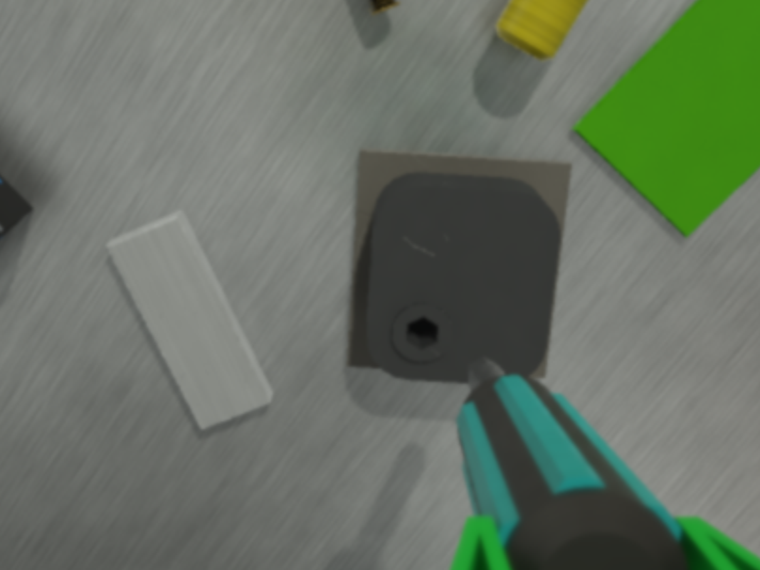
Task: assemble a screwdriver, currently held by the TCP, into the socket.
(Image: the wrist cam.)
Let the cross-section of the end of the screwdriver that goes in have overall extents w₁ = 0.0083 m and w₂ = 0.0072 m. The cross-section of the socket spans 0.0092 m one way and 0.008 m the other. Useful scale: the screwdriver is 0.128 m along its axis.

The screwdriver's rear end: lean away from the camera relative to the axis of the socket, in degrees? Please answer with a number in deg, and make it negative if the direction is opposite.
-14
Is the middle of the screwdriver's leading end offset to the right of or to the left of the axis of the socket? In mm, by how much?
12 mm right
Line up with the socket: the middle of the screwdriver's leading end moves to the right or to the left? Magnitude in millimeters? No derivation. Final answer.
12 mm left
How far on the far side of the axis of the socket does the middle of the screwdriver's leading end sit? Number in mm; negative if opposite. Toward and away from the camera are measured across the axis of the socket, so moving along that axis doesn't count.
4
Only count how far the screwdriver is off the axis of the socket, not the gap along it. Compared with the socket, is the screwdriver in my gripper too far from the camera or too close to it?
It's too far from the camera.
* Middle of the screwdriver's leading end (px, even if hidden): (482, 374)
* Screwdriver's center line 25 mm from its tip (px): (493, 394)
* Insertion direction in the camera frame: [0.00, -0.27, 0.96]
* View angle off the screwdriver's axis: 11 degrees
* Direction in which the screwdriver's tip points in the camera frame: [0.04, -0.04, 1.00]
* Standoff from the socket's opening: 24 mm
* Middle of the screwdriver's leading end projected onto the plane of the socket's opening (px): (471, 336)
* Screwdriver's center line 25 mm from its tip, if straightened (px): (497, 422)
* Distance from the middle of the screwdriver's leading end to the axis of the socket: 13 mm
